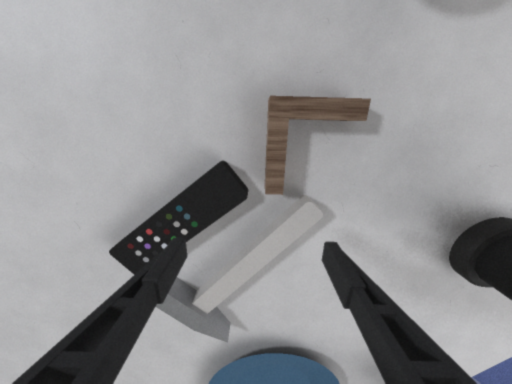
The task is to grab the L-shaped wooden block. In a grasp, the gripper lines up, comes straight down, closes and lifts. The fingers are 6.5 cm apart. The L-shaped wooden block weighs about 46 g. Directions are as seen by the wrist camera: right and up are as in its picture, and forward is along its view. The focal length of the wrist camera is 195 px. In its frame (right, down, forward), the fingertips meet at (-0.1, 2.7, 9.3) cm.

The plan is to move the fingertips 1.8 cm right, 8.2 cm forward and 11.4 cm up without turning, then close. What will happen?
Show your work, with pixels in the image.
Open fingertips: (239, 94) and (312, 96)
Their height above the table: 1.8 cm
Way in: a finger hits the L-shaped wooden block at (321, 97).
Answer: A finger hits the L-shaped wooden block on the way in.

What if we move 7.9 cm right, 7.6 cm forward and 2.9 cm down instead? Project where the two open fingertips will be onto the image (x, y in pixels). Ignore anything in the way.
(309, 256) and (384, 258)
